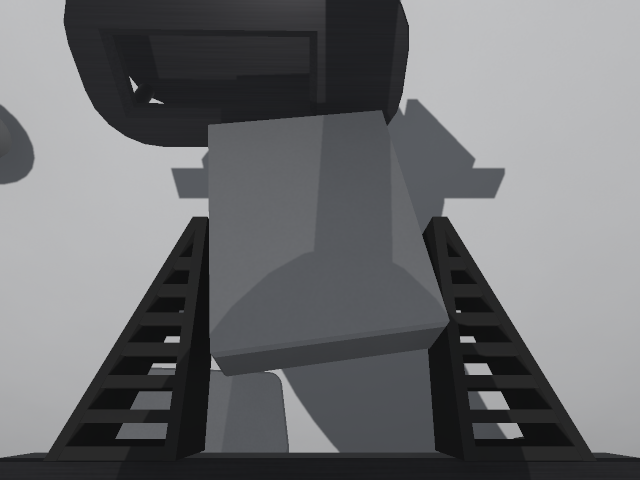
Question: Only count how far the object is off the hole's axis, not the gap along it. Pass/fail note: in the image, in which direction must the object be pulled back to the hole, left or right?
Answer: Left
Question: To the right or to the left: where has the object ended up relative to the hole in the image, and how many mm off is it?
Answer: To the right, 23.6 mm
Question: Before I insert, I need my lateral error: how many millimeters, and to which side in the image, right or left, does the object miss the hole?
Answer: 23.6 mm, right
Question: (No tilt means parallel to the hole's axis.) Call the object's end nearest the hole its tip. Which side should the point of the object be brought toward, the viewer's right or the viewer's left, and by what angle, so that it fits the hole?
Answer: The viewer's right, 13°
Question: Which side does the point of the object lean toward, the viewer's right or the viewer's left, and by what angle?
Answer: The viewer's left, 13°
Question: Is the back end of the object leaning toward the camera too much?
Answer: No
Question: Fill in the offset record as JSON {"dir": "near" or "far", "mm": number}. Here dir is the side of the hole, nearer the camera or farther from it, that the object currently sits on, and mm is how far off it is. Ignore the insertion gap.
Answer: {"dir": "far", "mm": 5.7}
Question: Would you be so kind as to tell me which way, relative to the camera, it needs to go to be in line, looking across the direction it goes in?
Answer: Toward the camera
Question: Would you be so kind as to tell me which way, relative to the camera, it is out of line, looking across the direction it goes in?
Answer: Away from the camera
